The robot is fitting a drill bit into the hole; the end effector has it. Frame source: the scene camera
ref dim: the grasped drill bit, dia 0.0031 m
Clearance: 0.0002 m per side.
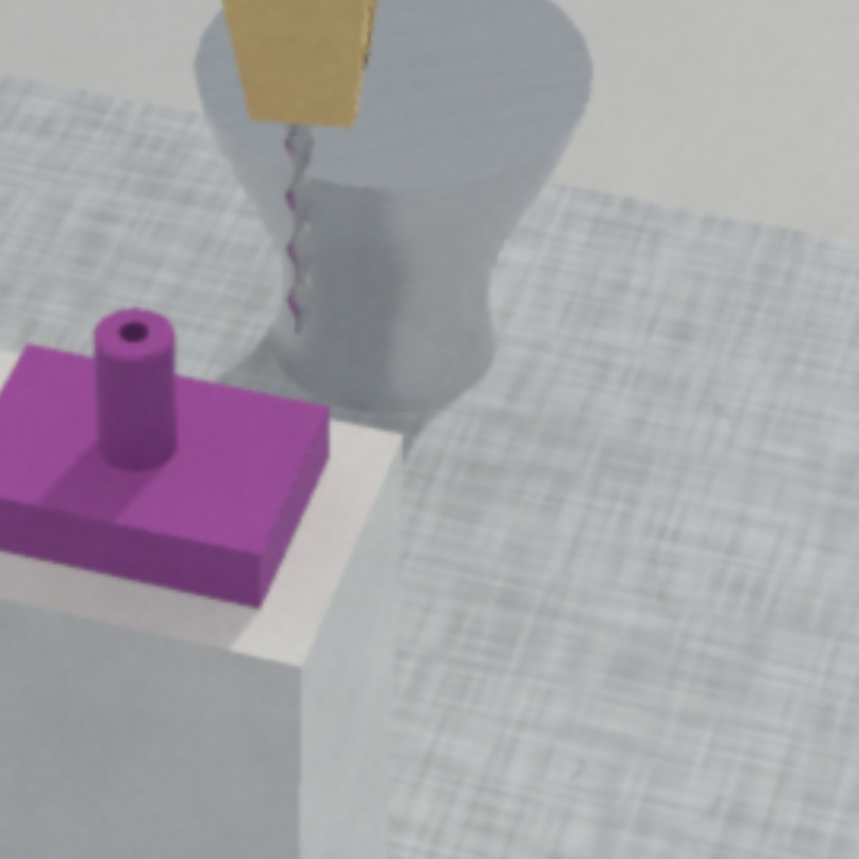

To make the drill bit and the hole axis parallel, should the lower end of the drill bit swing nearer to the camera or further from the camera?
Nearer
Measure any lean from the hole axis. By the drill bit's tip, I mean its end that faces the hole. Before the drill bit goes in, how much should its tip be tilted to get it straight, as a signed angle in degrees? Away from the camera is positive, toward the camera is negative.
-6°
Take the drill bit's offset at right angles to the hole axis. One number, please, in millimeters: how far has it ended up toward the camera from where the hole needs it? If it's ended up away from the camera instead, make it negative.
+3 mm
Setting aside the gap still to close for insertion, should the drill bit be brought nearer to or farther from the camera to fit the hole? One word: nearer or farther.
farther
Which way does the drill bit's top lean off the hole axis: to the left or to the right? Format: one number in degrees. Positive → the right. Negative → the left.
-1
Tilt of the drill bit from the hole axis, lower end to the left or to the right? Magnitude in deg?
Right, 1°
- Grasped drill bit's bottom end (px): (300, 325)
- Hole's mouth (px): (133, 332)
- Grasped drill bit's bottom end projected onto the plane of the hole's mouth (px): (299, 345)
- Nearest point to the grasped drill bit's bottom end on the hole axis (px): (133, 311)
